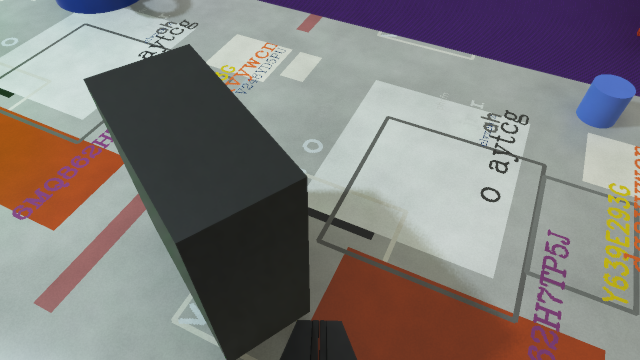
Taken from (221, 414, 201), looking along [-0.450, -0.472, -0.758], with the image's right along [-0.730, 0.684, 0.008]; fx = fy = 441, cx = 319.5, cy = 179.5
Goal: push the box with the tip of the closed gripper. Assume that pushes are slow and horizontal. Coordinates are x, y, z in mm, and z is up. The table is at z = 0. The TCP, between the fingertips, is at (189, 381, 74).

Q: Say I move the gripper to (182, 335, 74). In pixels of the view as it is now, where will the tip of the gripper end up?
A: (243, 233)

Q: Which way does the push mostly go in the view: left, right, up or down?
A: up

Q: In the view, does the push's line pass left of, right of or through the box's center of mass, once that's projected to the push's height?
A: Through it

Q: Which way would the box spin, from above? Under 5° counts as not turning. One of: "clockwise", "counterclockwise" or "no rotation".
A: no rotation

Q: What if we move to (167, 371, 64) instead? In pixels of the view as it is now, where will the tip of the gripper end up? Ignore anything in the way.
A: (345, 292)

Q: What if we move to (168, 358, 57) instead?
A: (318, 277)

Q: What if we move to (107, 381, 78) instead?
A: (484, 187)

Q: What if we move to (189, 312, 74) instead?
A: (188, 206)

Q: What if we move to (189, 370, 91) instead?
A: (291, 293)
